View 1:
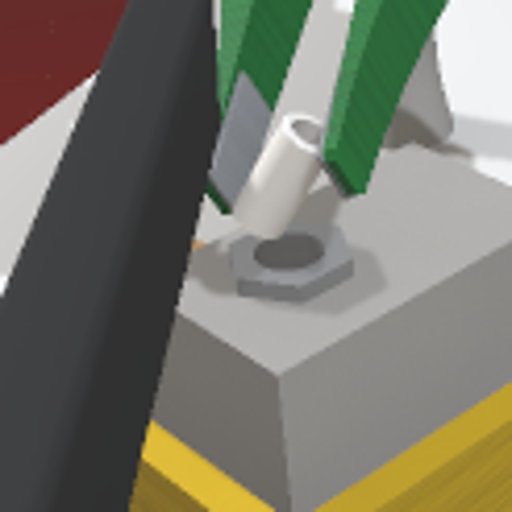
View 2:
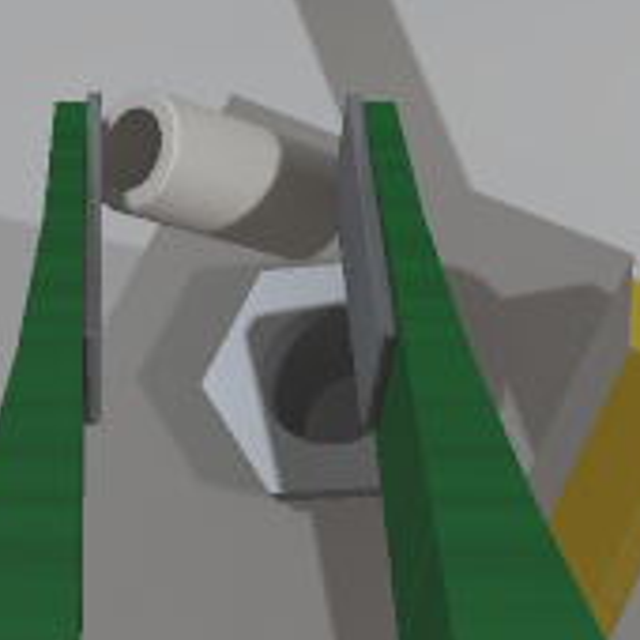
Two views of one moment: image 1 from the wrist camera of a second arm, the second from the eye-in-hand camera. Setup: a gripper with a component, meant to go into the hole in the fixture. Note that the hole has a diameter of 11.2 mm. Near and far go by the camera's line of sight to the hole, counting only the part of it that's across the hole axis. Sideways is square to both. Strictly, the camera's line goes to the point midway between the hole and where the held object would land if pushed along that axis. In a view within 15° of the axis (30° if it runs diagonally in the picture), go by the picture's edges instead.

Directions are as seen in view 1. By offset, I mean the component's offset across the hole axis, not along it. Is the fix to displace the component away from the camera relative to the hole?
Yes

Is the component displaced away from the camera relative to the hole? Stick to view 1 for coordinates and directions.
No

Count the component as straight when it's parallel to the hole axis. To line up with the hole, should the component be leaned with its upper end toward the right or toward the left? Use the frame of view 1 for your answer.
Its upper end should be leaned toward the left.

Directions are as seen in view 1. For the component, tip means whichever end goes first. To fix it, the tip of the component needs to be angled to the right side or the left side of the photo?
It needs to be angled to the right side.

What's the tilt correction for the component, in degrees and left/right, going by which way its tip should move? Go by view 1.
30° right

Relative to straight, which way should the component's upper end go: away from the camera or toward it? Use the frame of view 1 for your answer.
Its upper end should go away from the camera.

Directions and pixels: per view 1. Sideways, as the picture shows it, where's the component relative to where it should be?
Too far left

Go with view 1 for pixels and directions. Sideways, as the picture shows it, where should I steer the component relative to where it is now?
Further right
